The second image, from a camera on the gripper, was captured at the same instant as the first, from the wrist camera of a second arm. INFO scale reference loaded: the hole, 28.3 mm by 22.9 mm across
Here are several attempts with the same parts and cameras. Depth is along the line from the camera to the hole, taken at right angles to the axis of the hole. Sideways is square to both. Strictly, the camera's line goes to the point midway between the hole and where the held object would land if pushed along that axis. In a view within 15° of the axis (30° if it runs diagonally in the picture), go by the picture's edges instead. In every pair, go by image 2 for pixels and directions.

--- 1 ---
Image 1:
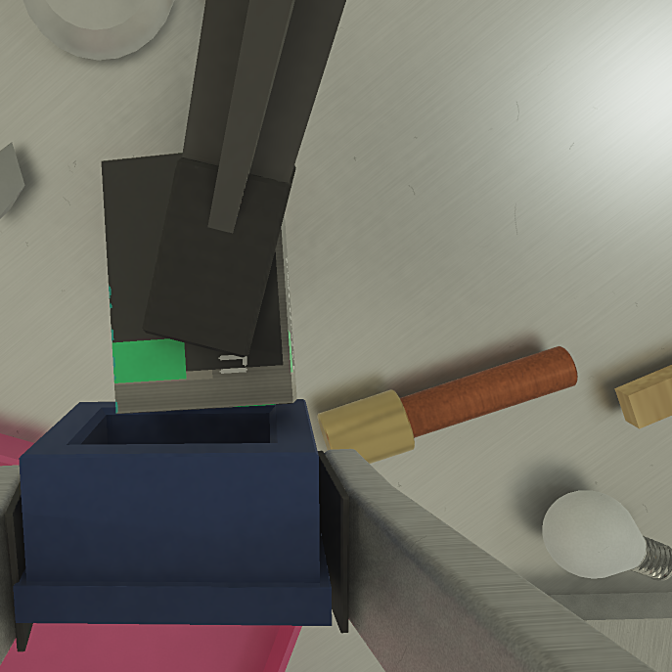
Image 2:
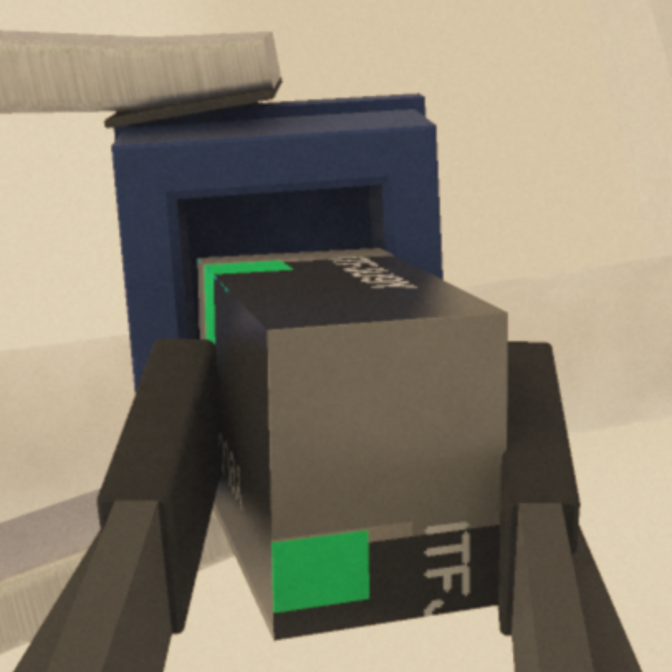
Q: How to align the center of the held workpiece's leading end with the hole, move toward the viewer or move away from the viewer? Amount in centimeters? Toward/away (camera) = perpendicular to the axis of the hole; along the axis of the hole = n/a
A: 0.5 cm toward

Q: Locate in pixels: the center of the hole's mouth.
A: (289, 316)

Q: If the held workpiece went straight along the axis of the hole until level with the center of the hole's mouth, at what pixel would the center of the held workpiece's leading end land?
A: (292, 360)

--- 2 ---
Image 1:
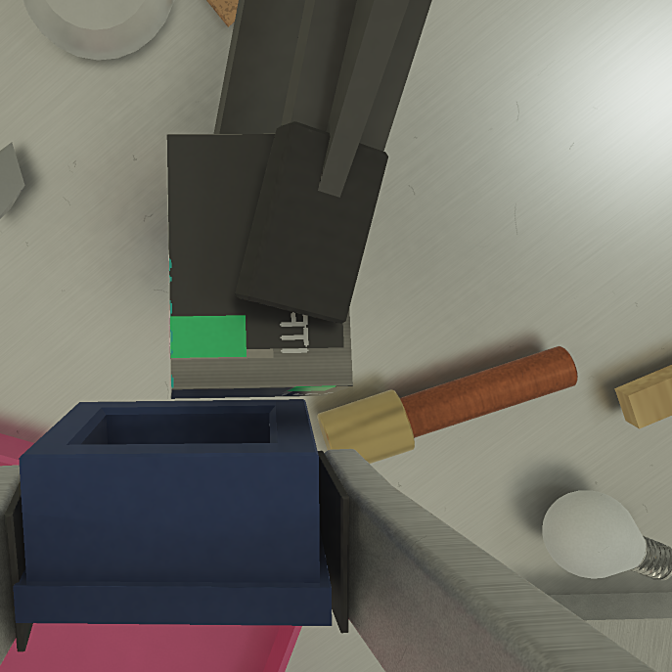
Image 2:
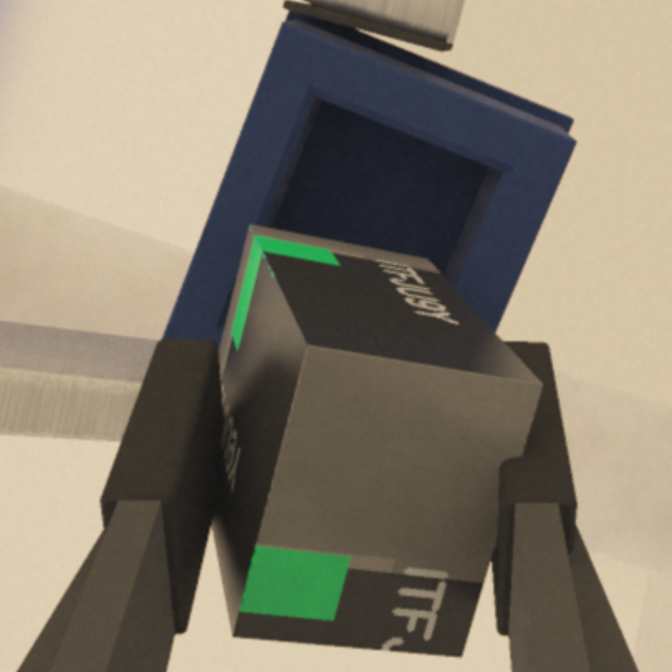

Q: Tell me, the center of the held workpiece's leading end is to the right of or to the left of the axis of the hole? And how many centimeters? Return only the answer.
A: 0.6 cm left

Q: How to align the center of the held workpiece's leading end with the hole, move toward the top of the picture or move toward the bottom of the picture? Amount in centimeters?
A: 1.1 cm up

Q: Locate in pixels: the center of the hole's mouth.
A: (363, 249)

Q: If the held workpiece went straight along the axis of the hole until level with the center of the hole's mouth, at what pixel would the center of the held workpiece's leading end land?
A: (316, 339)

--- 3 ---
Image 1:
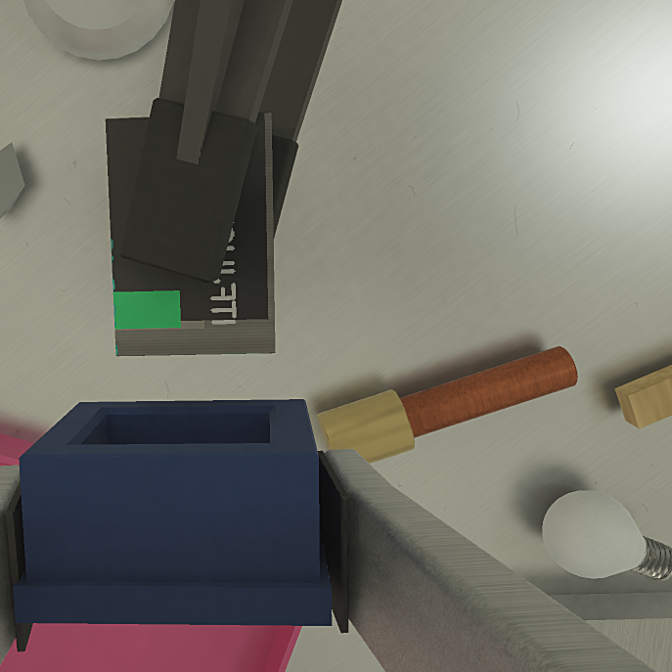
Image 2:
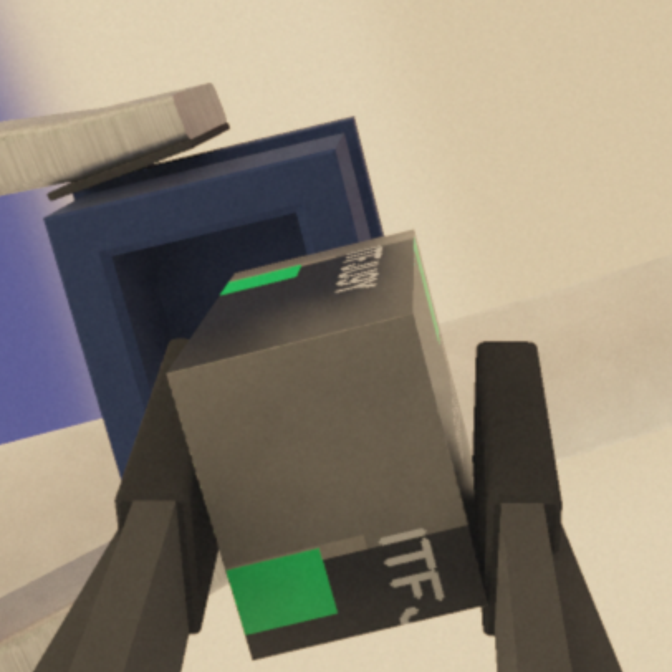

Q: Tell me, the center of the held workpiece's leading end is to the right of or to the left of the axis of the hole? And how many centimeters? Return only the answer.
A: 1.4 cm right

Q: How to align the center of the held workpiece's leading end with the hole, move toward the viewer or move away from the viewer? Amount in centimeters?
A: 0.7 cm away

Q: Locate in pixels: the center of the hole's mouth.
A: (232, 347)

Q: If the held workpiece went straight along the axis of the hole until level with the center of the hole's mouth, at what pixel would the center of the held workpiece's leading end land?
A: (358, 336)

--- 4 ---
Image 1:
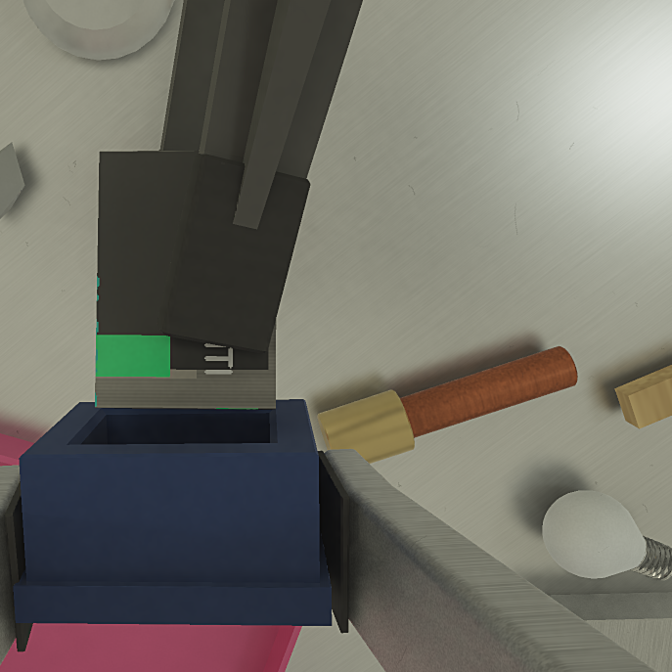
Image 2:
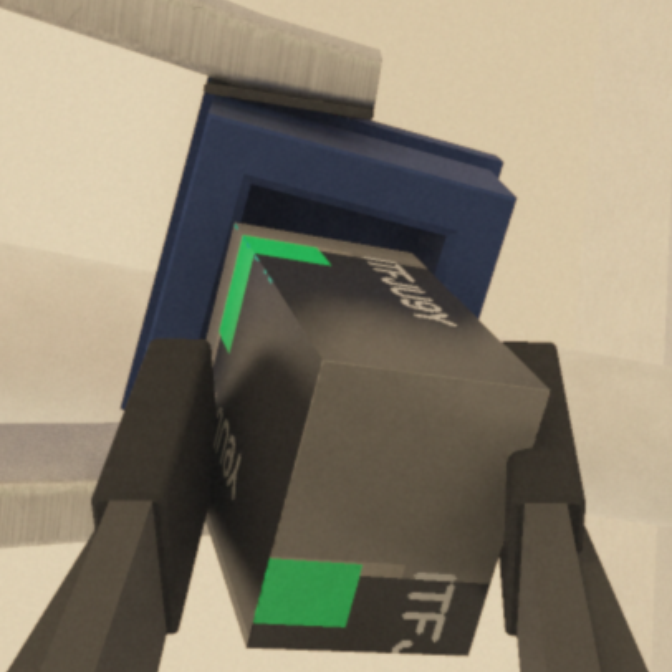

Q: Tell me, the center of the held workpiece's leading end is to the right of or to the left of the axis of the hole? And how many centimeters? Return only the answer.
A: 0.2 cm left

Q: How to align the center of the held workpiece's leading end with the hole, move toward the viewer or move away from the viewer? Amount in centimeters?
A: 0.1 cm toward

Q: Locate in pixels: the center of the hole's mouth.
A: (316, 329)

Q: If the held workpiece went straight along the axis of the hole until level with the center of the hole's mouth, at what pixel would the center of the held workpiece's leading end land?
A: (296, 339)

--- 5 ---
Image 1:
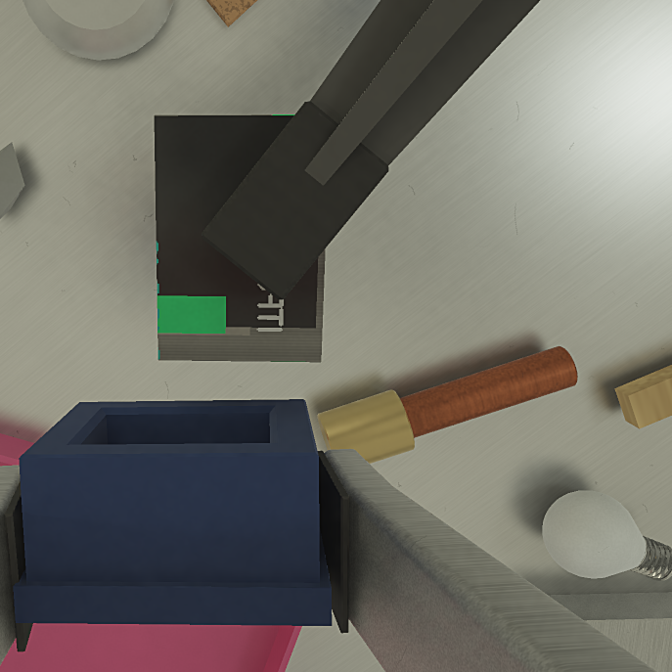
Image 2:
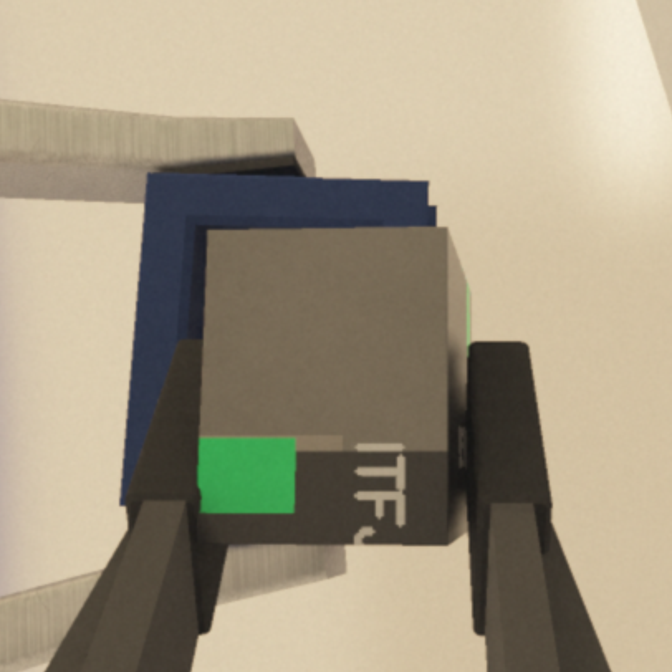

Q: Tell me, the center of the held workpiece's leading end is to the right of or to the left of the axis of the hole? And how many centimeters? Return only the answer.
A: 1.3 cm right

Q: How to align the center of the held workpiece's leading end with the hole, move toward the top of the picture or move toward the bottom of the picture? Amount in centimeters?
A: 1.0 cm up

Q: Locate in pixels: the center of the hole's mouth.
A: (279, 337)

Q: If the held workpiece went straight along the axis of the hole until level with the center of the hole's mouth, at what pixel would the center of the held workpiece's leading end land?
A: (382, 416)
